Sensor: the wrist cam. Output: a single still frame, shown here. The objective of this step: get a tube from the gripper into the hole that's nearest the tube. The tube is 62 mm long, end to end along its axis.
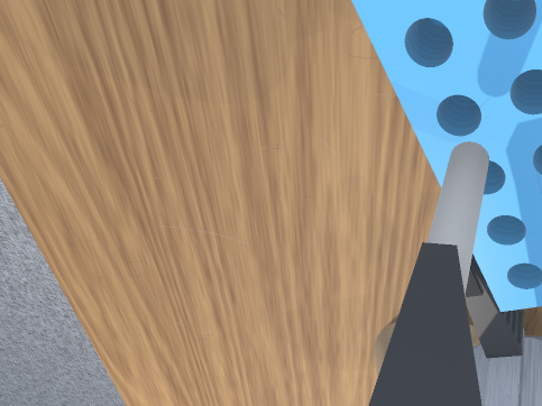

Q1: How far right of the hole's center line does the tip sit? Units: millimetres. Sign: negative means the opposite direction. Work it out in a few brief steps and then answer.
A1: Tip at (470, 156), hole at (458, 116)
Gap along the axis ≈ 11.2 mm
Pushed straight in, it lands at (475, 134)
Its miss has a component of 20.5 px right
Scale that way ≈ 3.6 px/mm
Offset = 20.5 / 3.6 = 5.7 mm
Answer: 5.7
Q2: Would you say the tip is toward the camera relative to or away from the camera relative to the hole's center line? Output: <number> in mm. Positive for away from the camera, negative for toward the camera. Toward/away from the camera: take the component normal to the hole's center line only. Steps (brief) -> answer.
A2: Tip at (470, 156), hole at (458, 116)
Gap along the axis ≈ 11.2 mm
Pushed straight in, it lands at (475, 134)
Its miss has a component of 14.3 px away from the camera
Scale that way ≈ 3.22 px/mm
Offset = 14.3 / 3.22 = 4.4 mm
Answer: 4.4
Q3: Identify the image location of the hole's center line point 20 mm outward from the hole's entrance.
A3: (447, 155)
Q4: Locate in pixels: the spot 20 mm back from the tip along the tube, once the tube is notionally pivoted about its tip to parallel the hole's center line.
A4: (459, 201)
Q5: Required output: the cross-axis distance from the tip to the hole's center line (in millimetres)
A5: 7.2
